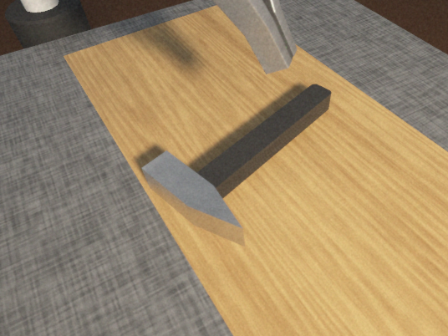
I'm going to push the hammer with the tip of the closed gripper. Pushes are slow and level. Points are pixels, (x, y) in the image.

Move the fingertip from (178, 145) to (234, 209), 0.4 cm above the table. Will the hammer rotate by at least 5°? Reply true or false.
true
